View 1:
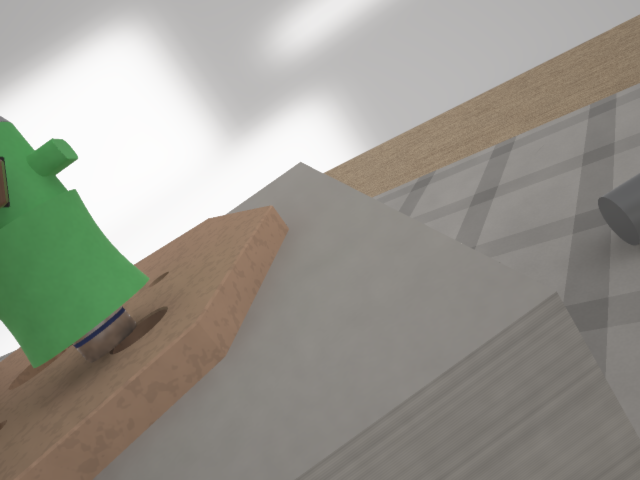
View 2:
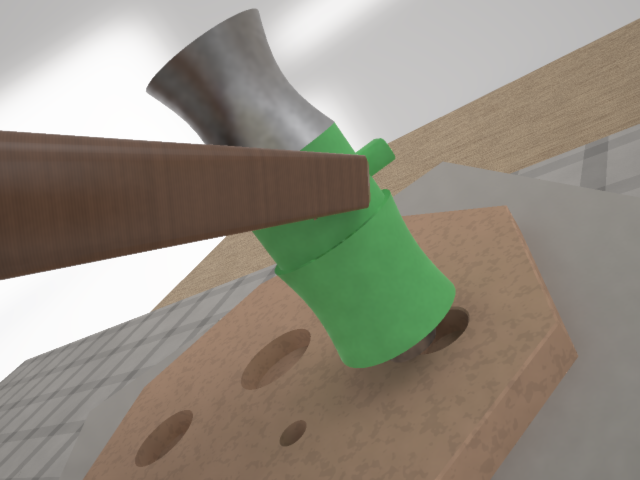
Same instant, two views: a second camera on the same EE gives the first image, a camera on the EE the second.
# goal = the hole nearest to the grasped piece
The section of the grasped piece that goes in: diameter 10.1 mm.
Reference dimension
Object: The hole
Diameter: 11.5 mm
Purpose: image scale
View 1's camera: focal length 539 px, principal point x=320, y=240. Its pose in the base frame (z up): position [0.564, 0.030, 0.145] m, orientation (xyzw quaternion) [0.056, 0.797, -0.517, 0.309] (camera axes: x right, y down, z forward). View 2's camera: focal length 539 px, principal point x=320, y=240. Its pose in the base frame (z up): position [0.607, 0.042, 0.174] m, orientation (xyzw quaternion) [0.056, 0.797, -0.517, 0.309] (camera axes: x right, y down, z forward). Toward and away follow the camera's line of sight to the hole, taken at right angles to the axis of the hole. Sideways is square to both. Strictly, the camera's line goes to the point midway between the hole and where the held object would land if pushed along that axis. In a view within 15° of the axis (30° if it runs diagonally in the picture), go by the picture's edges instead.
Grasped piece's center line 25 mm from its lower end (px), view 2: x=331, y=230
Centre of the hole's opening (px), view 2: x=437, y=329
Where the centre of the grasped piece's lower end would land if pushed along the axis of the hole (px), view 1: x=115, y=345
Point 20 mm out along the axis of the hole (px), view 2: x=378, y=240
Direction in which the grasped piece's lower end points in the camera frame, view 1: [0.58, 0.79, 0.20]

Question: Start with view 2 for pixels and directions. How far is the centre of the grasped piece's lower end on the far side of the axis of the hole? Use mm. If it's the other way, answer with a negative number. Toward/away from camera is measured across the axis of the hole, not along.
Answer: -0.2

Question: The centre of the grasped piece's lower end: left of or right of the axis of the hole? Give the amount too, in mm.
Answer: 5.0 mm left

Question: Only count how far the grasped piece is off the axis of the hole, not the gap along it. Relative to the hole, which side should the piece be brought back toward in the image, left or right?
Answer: Right
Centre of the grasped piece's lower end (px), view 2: x=412, y=343
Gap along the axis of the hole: 0.5 mm
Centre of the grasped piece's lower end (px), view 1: x=113, y=343
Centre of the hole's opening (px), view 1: x=139, y=329

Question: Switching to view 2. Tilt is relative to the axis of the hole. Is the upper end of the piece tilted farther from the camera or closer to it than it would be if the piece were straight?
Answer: farther

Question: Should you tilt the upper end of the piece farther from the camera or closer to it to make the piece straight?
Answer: closer
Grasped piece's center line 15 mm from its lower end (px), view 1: x=56, y=277
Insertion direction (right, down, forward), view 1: [0.55, 0.79, 0.28]
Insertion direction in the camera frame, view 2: [0.55, 0.79, 0.28]
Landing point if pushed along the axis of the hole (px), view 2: x=413, y=345

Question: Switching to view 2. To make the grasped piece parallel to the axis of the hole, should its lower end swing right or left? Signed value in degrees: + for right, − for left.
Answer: -1
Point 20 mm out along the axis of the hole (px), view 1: x=61, y=240
